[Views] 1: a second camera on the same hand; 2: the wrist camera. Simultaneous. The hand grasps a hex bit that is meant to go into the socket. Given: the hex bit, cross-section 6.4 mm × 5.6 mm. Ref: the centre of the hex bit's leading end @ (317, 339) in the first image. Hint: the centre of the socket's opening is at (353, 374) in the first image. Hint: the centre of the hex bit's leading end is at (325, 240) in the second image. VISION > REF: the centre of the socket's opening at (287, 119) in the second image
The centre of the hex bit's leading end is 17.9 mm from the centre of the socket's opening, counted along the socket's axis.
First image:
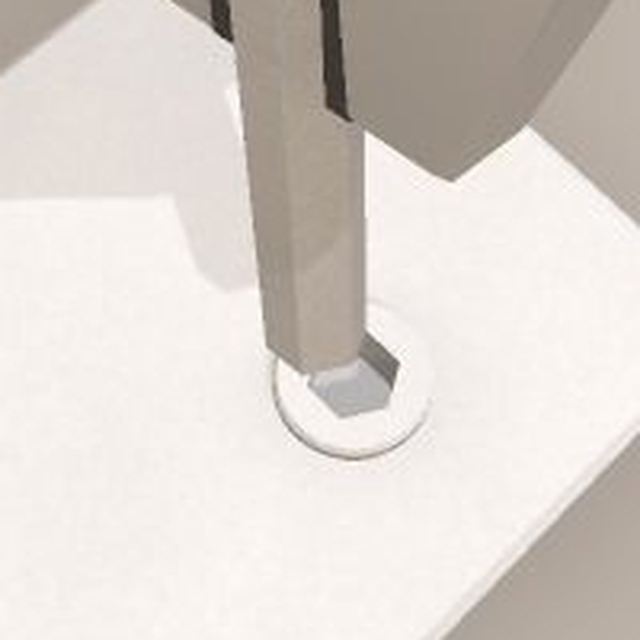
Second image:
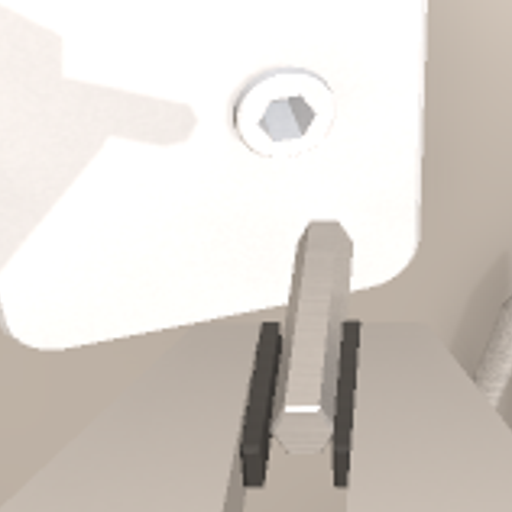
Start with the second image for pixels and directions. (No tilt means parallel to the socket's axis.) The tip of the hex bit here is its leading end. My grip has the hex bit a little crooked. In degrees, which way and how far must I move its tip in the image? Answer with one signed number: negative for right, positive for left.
14°
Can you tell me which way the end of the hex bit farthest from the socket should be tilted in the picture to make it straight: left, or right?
Right
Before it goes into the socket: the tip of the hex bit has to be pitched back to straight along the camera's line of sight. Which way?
Toward the lens
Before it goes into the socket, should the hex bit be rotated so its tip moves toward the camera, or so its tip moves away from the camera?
It should be rotated so its tip moves toward the camera.
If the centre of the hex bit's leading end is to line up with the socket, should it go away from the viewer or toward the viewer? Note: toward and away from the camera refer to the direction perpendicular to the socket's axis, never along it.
Toward
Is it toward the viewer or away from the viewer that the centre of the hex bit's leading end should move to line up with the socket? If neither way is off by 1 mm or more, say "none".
Toward
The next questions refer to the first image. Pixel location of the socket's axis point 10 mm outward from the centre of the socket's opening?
(360, 334)
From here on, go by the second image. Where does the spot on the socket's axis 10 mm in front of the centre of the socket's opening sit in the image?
(308, 170)
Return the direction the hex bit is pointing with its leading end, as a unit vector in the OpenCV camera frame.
[-0.01, -0.58, 0.82]
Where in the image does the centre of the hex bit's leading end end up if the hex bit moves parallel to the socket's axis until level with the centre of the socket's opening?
(287, 146)
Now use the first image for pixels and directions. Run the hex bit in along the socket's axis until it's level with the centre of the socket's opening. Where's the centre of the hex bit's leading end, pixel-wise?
(312, 409)
